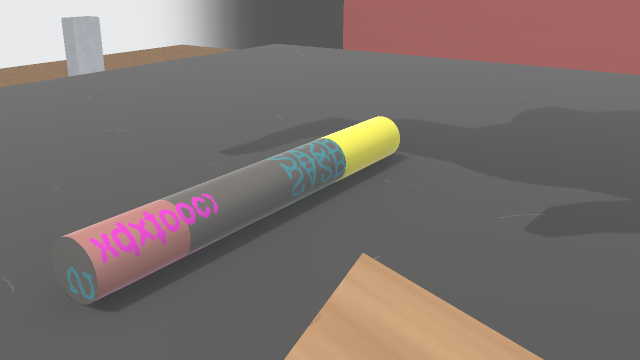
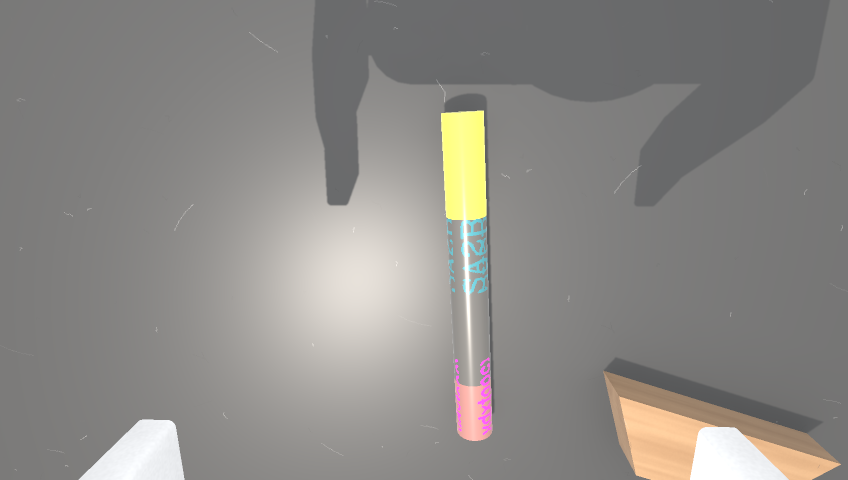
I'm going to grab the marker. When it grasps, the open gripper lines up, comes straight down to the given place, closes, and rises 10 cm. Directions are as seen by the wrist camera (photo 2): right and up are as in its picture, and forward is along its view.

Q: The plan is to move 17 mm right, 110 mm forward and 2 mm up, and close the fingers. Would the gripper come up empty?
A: No
